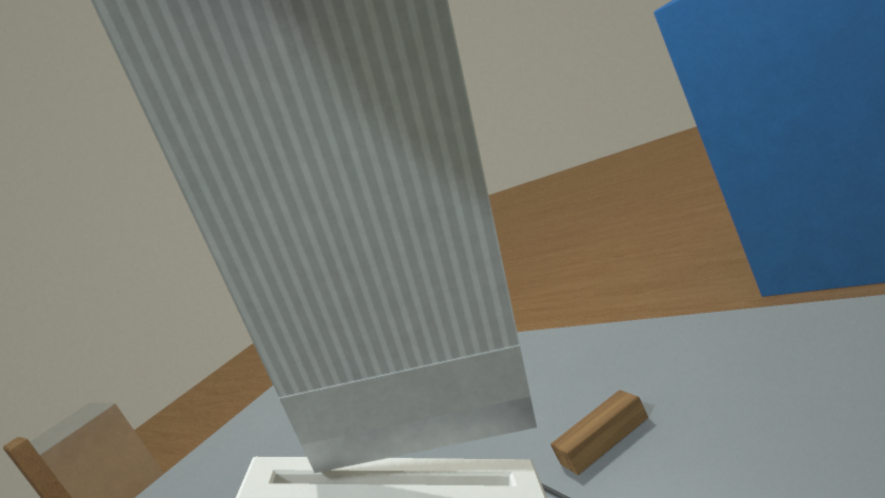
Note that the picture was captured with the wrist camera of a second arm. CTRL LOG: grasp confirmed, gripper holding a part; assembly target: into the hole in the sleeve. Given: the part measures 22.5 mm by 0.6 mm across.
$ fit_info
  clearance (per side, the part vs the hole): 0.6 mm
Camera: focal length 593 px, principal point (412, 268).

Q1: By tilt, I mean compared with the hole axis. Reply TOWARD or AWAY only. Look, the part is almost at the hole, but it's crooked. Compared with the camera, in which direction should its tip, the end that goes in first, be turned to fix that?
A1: TOWARD

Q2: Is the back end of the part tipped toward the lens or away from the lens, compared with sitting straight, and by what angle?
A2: Toward the lens, 14.5°

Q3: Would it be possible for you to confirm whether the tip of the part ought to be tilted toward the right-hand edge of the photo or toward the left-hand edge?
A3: It ought to be tilted toward the left-hand edge.

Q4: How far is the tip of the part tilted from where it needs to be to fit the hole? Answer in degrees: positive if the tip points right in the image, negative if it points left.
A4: +15.7°

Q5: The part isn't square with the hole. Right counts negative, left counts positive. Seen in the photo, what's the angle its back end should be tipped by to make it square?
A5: -15.7°

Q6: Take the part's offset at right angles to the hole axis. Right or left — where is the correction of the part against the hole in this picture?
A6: Left

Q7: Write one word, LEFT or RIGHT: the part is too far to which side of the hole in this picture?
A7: RIGHT

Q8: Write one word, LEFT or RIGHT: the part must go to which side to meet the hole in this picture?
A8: LEFT
